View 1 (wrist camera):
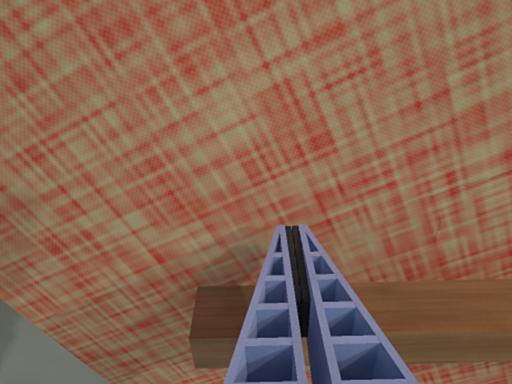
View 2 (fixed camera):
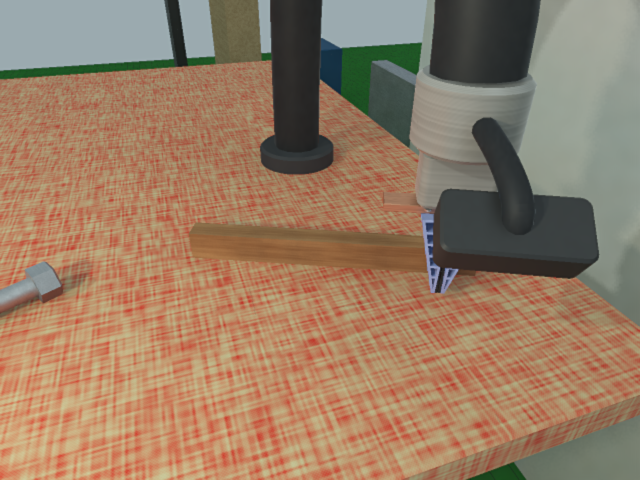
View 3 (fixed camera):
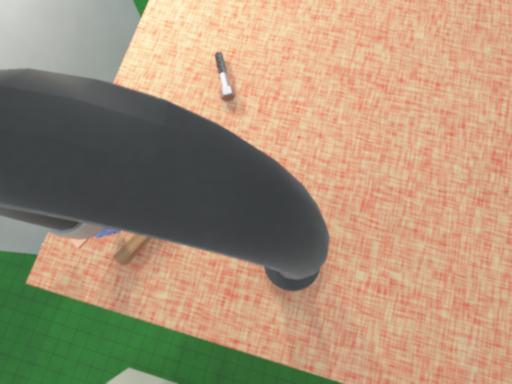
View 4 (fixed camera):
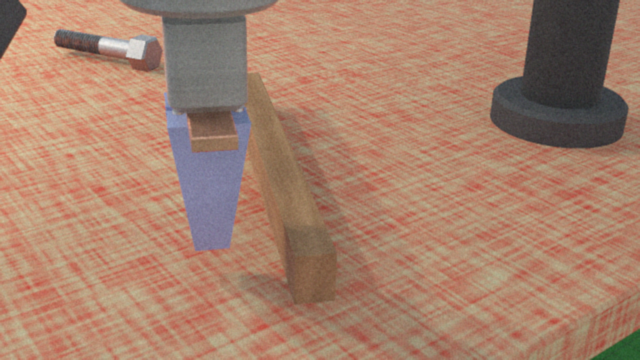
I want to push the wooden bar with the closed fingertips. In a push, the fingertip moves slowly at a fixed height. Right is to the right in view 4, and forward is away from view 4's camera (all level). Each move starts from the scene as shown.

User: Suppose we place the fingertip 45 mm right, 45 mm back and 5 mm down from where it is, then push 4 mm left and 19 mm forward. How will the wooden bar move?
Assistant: It slides along with almost no turn.

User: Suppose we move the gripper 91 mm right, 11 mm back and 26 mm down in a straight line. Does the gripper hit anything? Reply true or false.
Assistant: true
